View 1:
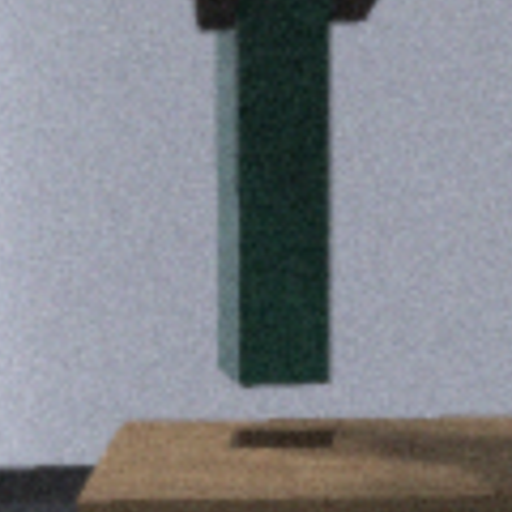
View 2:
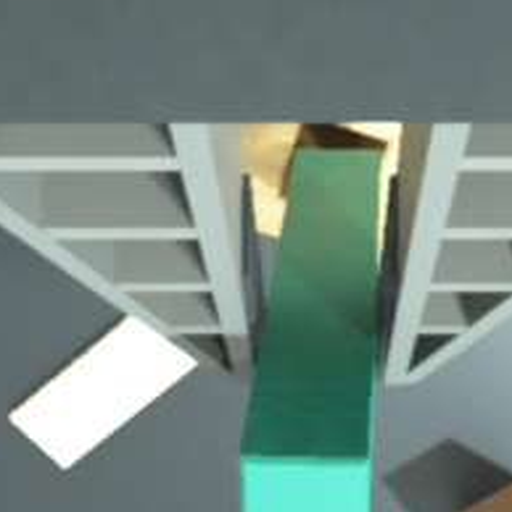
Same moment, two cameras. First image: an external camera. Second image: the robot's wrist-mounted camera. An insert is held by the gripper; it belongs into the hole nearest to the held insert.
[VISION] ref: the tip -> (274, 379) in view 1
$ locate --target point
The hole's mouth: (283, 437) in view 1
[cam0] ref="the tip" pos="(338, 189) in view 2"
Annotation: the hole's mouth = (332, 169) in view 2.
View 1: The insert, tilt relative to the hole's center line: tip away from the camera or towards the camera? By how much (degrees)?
towards, 2°
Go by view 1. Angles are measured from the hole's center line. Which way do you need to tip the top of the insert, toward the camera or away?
toward
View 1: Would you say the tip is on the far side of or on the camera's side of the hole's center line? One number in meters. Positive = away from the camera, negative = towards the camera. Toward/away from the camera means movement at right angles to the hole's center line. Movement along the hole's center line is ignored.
-0.0001
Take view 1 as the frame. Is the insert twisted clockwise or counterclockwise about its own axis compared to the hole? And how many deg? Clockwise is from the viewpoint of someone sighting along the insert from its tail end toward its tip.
counterclockwise, 18°
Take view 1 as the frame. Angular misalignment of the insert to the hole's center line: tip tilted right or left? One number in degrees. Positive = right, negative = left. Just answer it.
-1
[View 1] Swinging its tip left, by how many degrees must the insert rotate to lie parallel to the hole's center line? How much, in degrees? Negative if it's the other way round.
-1
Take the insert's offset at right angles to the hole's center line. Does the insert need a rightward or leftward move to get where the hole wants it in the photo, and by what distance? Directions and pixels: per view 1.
Rightward, 1.0 mm
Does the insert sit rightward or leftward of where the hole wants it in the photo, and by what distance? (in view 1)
Leftward, 1.0 mm
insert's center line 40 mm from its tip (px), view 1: (272, 84)
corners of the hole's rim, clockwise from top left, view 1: (238, 427), (335, 426), (329, 446), (230, 448)
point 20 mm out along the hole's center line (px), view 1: (279, 293)
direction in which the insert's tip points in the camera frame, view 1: [-0.01, 0.97, 0.23]
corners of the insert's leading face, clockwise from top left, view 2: (299, 151), (378, 152), (377, 226), (300, 224)
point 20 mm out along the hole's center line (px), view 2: (331, 216)
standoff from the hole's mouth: 0.0082 m
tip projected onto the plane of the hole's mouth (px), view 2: (339, 170)
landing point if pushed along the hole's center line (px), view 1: (276, 437)
